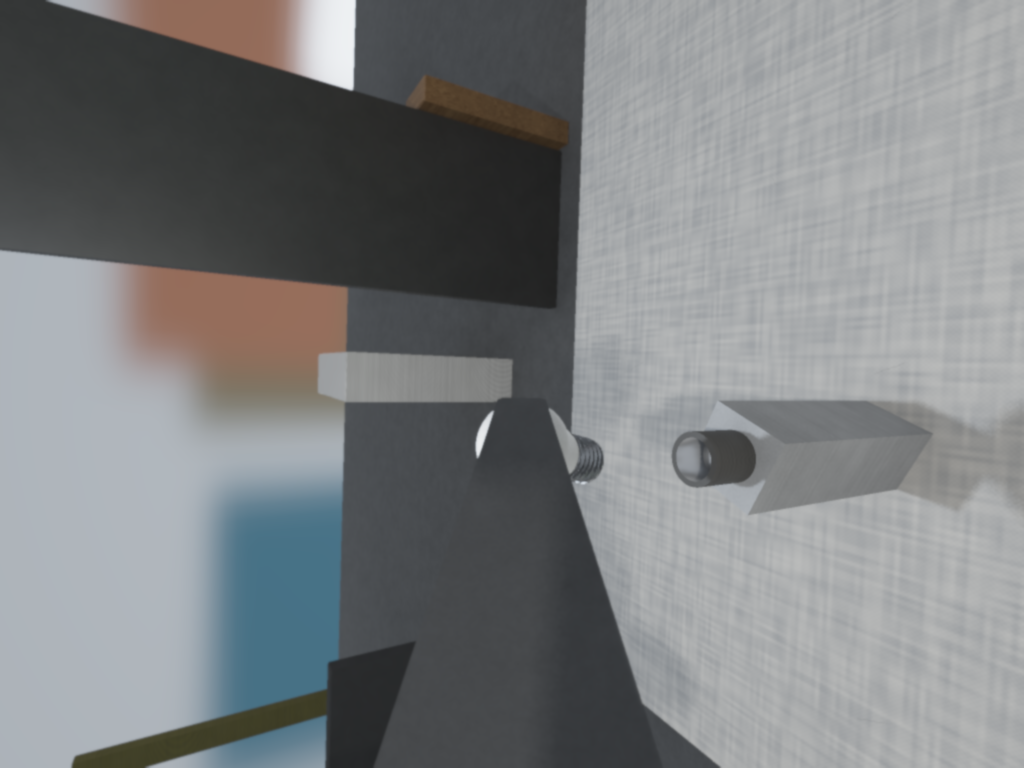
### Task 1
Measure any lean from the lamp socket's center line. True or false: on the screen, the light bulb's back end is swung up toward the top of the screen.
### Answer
True

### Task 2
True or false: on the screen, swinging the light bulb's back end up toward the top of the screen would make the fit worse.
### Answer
True

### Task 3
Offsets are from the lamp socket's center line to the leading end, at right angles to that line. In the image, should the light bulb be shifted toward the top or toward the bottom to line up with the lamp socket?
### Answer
Toward the bottom

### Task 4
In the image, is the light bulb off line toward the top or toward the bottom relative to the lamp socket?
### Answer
Toward the top

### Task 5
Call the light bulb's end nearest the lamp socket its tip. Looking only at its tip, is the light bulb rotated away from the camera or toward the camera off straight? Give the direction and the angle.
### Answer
Away from the camera, 19°

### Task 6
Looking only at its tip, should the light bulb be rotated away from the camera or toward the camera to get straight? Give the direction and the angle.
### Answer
Toward the camera, 19°

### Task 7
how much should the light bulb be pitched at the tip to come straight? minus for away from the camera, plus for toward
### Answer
+19°

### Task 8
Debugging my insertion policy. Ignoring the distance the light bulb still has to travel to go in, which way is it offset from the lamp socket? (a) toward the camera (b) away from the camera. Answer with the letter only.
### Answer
b
